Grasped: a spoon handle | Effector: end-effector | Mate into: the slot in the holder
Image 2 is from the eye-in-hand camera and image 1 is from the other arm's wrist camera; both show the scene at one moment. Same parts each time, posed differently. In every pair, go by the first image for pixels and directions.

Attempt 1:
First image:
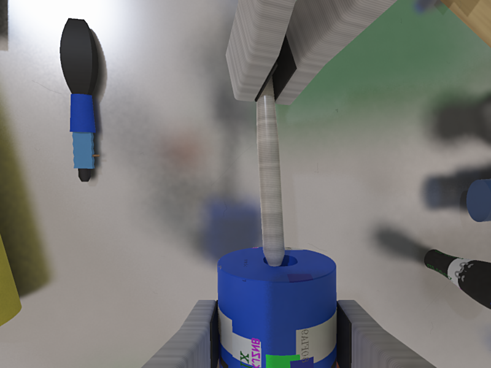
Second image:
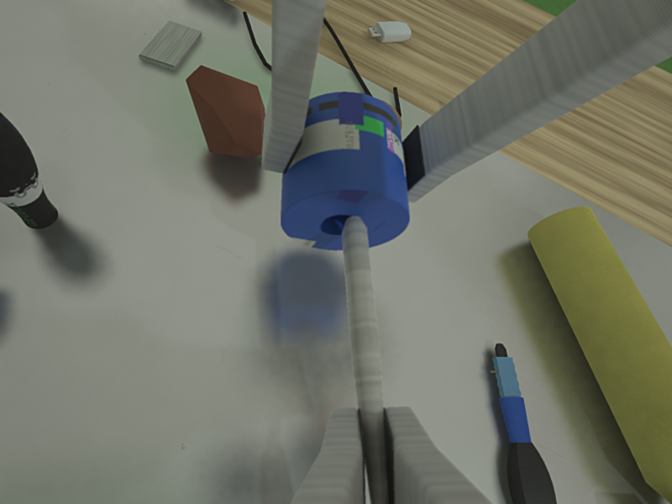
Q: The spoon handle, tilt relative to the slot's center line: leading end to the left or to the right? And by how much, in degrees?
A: Right, 3°
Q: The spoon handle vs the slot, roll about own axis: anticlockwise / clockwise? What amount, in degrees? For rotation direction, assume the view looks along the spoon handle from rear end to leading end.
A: Anticlockwise, 6°
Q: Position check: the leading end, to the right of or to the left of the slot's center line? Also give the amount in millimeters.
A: Left, 2.0 mm
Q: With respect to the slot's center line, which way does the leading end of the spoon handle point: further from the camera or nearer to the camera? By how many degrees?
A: 0°
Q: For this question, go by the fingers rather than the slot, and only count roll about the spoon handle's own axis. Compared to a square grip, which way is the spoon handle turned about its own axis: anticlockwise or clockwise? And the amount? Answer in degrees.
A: Clockwise, 18°
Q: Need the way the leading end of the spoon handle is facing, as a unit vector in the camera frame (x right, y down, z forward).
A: [0.06, 1.00, 0.03]

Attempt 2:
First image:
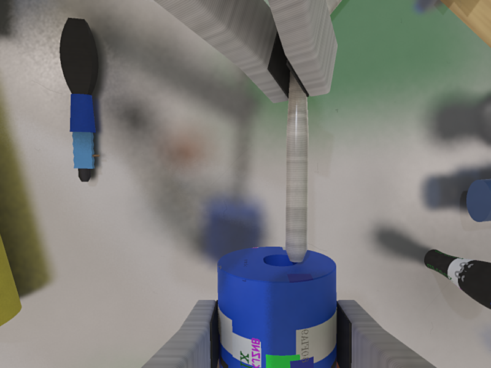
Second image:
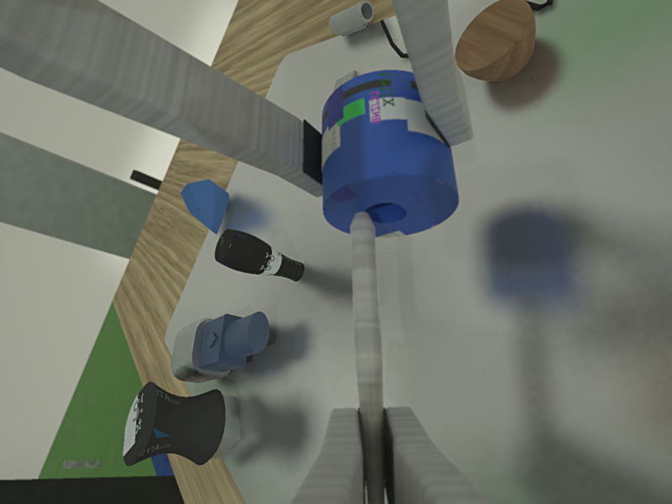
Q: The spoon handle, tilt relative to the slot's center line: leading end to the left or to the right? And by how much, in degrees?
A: Left, 1°
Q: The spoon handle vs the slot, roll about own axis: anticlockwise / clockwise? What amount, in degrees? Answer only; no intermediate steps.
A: Clockwise, 18°
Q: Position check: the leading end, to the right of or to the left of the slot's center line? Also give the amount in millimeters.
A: Right, 5.8 mm
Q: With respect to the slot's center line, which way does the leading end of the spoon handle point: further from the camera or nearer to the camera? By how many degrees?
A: Nearer, 2°
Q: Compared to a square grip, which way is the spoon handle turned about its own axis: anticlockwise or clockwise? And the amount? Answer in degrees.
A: Anticlockwise, 16°
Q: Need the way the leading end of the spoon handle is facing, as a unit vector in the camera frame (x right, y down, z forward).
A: [-0.01, 1.00, 0.00]

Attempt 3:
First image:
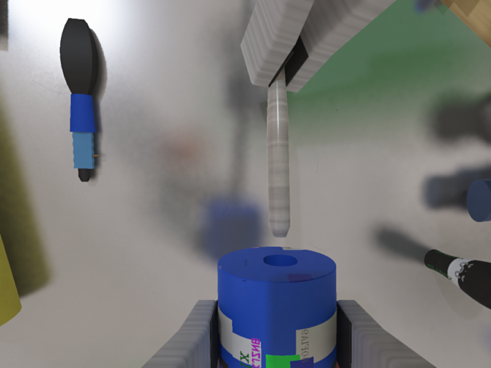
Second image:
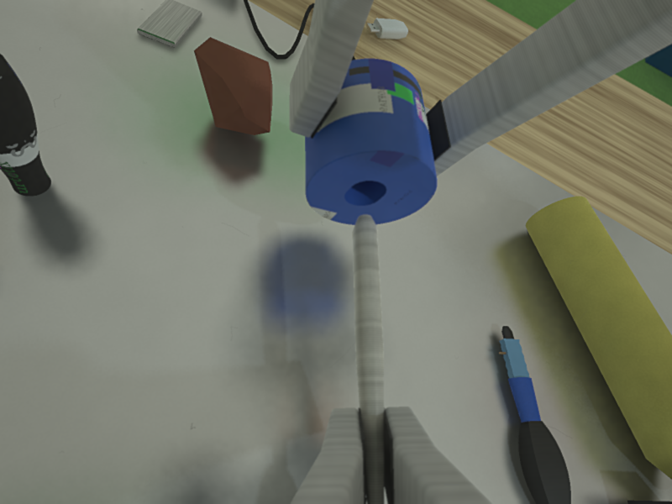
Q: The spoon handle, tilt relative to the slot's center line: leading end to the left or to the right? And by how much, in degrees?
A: Right, 1°
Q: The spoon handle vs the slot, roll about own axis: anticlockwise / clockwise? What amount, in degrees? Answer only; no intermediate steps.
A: Anticlockwise, 17°
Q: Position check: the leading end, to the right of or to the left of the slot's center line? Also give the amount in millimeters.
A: Left, 0.1 mm
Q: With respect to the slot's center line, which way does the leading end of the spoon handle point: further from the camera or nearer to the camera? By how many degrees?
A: Nearer, 4°
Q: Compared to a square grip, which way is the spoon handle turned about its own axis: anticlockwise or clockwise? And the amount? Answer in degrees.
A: Clockwise, 12°
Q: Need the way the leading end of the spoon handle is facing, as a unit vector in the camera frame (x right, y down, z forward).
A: [0.01, 1.00, -0.04]

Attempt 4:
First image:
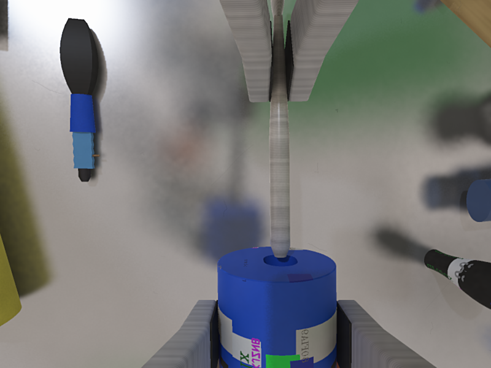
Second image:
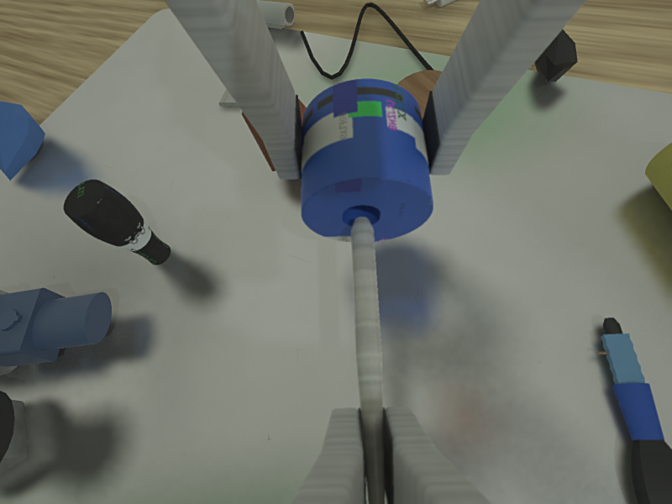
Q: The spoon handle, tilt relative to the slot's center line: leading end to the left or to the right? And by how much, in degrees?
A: 0°
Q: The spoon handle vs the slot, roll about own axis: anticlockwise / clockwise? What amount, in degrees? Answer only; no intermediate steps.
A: 0°
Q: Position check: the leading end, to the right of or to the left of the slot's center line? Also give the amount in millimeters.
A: 0.0 mm
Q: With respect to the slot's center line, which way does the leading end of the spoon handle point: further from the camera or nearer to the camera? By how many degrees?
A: 0°
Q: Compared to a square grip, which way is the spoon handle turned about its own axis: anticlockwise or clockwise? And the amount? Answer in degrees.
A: 0°
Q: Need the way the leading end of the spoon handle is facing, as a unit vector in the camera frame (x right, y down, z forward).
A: [0.01, 1.00, 0.03]

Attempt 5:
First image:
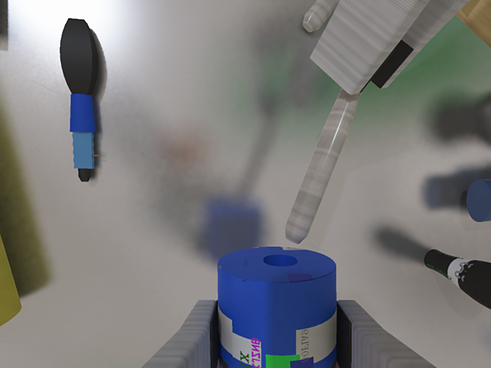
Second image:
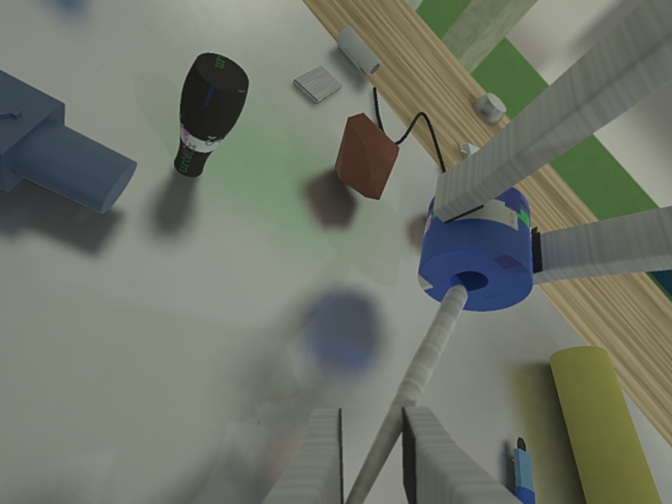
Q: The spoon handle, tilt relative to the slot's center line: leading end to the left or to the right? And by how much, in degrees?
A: Left, 22°
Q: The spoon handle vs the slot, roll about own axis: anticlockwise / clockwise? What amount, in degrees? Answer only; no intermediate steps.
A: Anticlockwise, 32°
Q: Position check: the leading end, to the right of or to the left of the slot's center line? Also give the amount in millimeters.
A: Right, 4.4 mm
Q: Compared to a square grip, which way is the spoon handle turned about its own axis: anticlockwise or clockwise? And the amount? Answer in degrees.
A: Clockwise, 19°
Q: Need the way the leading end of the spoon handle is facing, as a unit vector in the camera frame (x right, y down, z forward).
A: [-0.36, 0.93, 0.03]

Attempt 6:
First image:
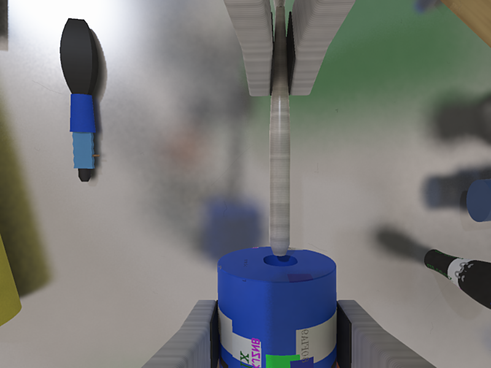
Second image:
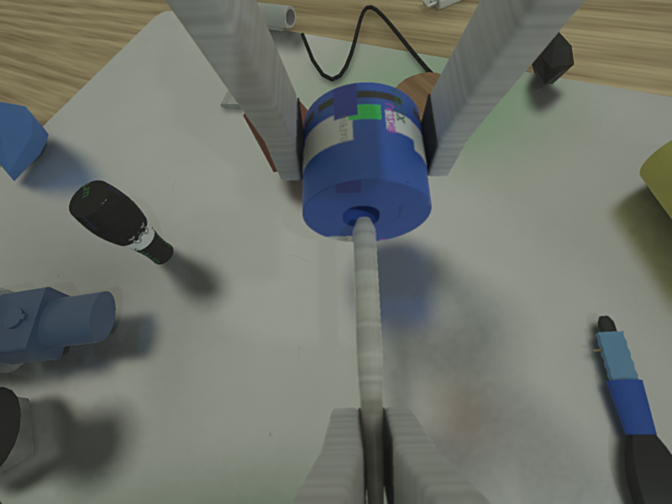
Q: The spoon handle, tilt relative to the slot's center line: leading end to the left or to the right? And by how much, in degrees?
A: Left, 1°
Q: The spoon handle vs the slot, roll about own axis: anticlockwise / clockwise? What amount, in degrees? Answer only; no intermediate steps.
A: 0°
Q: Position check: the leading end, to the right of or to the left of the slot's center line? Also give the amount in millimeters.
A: Left, 0.3 mm
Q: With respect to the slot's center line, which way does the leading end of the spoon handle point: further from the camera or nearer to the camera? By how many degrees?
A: 0°
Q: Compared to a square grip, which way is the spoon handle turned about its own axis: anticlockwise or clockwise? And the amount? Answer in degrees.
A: 0°
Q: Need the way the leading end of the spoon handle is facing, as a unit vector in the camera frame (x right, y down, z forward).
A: [0.00, 1.00, 0.03]
